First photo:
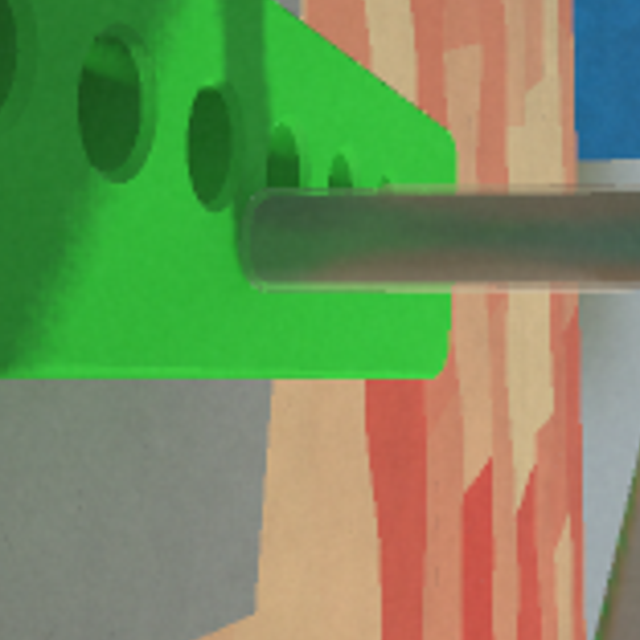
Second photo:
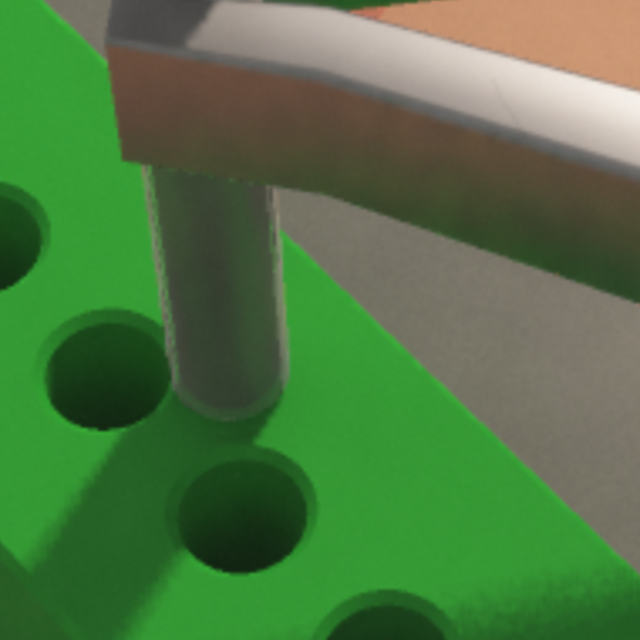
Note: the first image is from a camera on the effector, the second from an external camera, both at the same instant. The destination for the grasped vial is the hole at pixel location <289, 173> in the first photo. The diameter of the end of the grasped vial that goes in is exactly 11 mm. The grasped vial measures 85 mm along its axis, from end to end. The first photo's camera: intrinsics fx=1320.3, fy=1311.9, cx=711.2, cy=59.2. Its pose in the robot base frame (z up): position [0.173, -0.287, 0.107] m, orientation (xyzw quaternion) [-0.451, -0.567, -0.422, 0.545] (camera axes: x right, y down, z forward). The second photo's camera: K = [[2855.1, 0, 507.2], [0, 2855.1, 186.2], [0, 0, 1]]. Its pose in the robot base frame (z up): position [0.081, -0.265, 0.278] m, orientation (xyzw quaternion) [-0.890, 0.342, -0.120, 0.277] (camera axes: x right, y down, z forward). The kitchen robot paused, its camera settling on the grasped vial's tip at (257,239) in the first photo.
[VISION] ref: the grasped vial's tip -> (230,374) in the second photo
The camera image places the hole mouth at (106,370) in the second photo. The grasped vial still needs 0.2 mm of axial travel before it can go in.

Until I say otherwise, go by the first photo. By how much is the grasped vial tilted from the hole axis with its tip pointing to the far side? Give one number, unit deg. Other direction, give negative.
0
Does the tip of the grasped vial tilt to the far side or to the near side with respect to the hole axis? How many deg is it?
0°
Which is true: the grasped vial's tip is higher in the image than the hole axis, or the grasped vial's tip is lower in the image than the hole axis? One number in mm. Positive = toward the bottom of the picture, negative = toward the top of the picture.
7.1
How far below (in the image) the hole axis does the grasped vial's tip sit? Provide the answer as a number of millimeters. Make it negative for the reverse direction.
7.1
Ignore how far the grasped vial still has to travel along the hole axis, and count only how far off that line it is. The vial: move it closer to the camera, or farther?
Farther
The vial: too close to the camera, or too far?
Too close
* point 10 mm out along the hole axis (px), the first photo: (377,173)
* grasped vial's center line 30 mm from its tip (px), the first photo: (541,237)
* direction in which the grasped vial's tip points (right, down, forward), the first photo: [-1.00, 0.01, 0.05]
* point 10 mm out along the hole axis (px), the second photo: (96,311)
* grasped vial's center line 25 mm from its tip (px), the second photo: (214,220)
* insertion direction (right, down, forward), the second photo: [-0.02, 0.58, 0.82]
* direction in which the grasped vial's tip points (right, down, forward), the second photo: [-0.02, 0.58, 0.82]
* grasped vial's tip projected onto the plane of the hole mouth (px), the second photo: (230,375)
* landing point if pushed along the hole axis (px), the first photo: (256,239)
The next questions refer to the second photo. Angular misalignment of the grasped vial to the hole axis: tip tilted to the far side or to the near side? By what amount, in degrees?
0°
